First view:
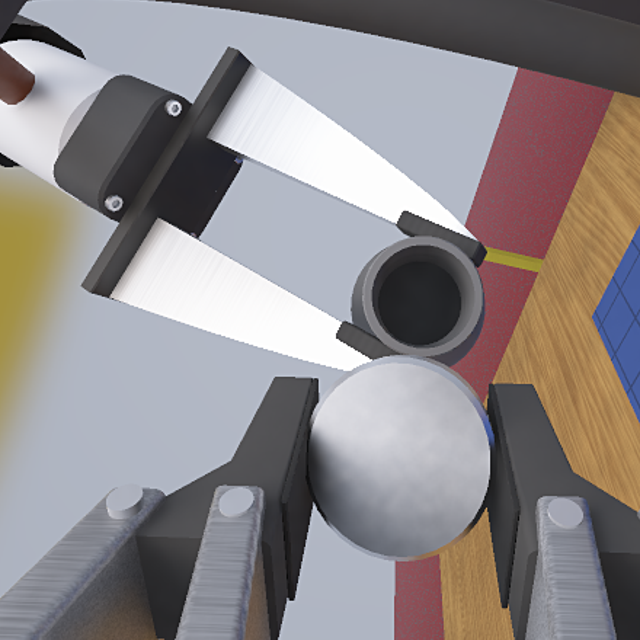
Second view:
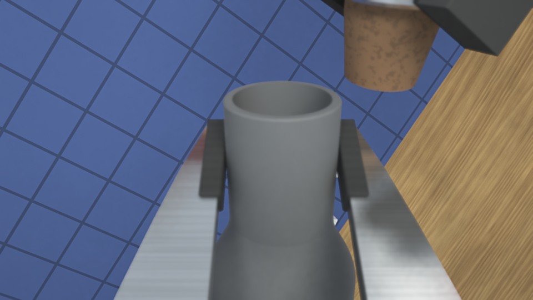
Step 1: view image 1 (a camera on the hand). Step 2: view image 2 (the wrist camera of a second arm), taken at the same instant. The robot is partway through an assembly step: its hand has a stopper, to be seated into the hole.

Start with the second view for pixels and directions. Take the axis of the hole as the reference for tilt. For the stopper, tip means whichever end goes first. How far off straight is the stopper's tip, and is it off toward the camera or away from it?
5°, away from the camera
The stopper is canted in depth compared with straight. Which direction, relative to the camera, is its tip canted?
Away from the camera
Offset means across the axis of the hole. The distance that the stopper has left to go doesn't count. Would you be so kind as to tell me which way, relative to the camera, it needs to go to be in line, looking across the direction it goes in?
Toward the camera
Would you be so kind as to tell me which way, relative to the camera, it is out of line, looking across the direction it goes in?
Away from the camera
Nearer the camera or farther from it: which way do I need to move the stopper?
Nearer the camera.
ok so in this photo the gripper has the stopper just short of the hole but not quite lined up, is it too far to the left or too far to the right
too far to the right
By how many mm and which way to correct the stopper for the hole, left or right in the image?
23.6 mm left
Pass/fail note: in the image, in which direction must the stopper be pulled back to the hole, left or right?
Left
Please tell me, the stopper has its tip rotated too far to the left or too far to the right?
Too far to the left.
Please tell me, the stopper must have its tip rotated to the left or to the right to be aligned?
To the right.
